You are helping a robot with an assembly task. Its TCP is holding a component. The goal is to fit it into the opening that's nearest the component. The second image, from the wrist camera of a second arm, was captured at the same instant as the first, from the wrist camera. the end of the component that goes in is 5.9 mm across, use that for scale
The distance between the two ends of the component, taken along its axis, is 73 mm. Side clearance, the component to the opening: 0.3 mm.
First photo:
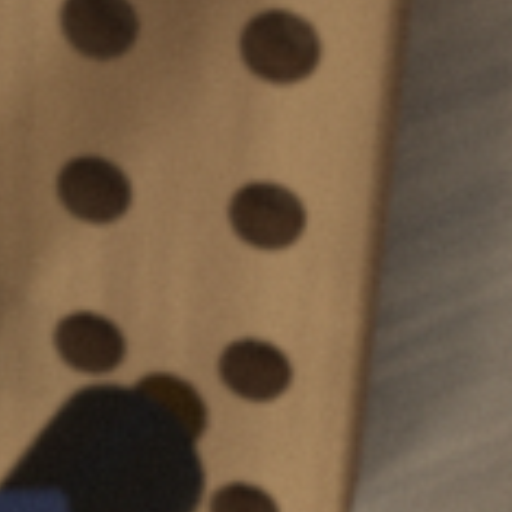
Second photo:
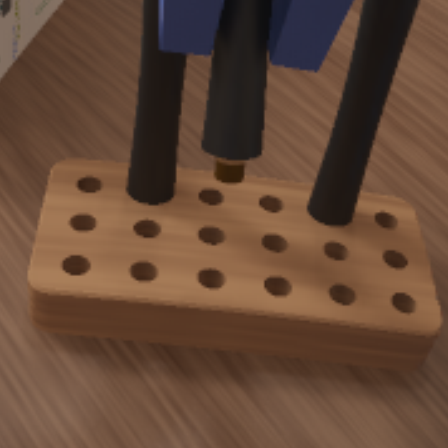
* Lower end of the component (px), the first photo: [171, 405]
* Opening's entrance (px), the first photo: [267, 216]
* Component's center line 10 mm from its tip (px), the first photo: [102, 490]
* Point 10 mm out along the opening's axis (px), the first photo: [243, 279]
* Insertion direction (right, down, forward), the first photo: [0.20, -0.45, 0.87]
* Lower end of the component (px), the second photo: [228, 178]
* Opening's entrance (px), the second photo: [211, 278]
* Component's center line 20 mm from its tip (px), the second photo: [237, 83]
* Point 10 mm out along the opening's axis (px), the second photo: [218, 245]
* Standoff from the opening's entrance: 27.2 mm
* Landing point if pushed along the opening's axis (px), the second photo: [210, 273]
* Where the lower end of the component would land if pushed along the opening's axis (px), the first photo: [245, 215]

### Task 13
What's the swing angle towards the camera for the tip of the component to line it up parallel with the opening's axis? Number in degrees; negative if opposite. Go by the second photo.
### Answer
-13.1

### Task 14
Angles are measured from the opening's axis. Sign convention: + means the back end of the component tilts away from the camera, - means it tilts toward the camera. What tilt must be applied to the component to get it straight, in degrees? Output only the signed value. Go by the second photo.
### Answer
-13.1

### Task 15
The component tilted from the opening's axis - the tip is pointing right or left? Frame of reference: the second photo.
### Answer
Right

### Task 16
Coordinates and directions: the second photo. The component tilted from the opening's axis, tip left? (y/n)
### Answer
No

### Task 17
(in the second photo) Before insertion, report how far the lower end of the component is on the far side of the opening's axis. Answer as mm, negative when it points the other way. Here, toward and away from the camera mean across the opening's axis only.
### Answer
1.7

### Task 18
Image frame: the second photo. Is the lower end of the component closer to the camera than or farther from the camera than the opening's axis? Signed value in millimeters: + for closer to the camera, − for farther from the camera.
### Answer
-1.7
